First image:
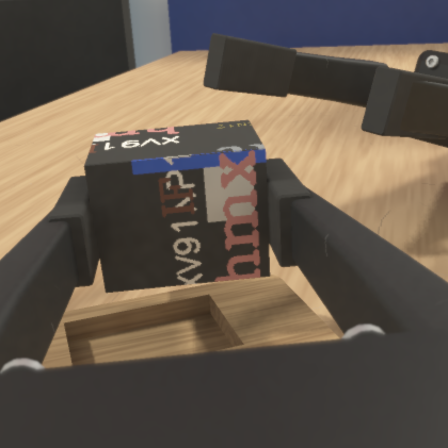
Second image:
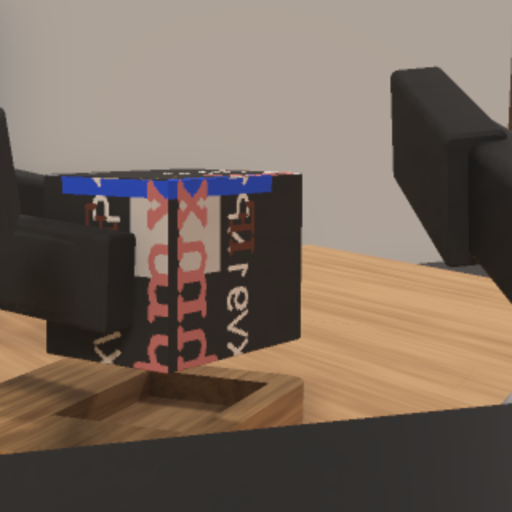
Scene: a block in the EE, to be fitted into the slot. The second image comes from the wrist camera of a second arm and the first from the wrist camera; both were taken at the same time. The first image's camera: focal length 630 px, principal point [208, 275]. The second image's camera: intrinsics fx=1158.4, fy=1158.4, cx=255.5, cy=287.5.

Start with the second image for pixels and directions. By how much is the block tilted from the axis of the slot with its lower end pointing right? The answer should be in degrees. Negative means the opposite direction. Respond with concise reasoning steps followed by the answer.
Lower end at [178, 346]
30 mm back along its center line: [178, 189]
If it were straight, that would be at [178, 190]
The difference has a component of 0.5 px left
At about 5.32 px/mm, that's 0.5 / 5.32 = 0.1 mm
Its top leans asin(0.1 / 30) = 0° that way
=> 0
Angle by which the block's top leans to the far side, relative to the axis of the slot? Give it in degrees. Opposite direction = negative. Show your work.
If it were straight, the block would be seen about 78° from end-on
It's seen about 79° from end-on
Its top leans 79 - 78 = 1° to the far side, so its lower end points to the near side
=> 1
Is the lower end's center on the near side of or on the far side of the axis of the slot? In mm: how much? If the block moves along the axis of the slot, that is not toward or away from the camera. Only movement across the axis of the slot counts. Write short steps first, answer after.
The second image: lower end at [178, 346], slot at [166, 398]
The first image: lower end at [185, 260], slot at [149, 333]
Let g be the gap along the axis, d the offset away from the second image's camera, and s the offset to the right in the second image
s ≈ 2.4 mm
In the second image it looks 9.9 mm out along the axis: 0.97 g + 0.26 d = 9.9
In the first image it looks 12.0 mm across the axis (right is positive): -0.82 d - 0.57 s = 12.0
Solving: g = 14.6 mm, d = -16.3 mm
=> Near side, 16.3 mm
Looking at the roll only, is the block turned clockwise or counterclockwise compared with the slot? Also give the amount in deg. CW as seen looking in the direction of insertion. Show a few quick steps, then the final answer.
Across its lower end, its midline runs from [121, 337] to [239, 355]
Matched to the slot, that would run from [112, 340] to [248, 352]
So it's rolled about 13° clockwise
=> Clockwise, 13°
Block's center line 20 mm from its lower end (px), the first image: [178, 190]
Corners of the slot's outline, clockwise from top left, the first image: [63, 322], [209, 294], [244, 344], [75, 381]
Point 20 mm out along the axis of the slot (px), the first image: [141, 264]
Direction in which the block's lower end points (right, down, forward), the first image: [0.08, 0.89, 0.45]
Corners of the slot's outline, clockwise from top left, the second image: [50, 414], [149, 369], [269, 383], [187, 432]
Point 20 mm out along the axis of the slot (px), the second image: [166, 303]
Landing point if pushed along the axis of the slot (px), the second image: [178, 419]
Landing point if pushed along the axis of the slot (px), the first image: [189, 307]
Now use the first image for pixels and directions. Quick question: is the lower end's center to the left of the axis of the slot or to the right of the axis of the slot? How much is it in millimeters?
Right, 11.5 mm
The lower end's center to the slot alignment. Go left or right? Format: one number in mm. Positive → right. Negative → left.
-11.5
